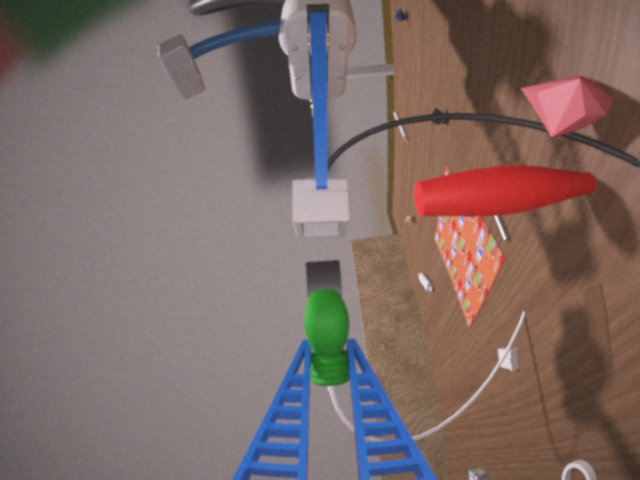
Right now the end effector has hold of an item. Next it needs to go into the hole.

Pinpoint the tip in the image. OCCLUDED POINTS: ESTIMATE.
[323, 264]
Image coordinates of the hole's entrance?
[320, 230]
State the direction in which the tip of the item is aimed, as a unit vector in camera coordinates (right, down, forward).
[-0.07, -0.96, 0.28]
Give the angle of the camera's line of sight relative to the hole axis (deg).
75°
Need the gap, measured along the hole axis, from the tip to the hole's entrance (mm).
20.1 mm
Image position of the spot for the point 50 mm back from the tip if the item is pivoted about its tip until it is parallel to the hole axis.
[325, 351]
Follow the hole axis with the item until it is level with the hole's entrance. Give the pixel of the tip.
[322, 231]
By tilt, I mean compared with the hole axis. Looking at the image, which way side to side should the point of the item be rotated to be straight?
Right
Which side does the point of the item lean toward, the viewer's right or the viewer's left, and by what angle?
The viewer's left, 2°
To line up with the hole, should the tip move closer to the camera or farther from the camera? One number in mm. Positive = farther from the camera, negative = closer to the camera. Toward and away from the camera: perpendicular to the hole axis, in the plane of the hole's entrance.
-2.3
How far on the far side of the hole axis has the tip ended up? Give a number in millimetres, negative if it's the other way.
+2.3
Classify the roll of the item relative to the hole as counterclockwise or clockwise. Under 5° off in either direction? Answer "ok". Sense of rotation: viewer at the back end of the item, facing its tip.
ok
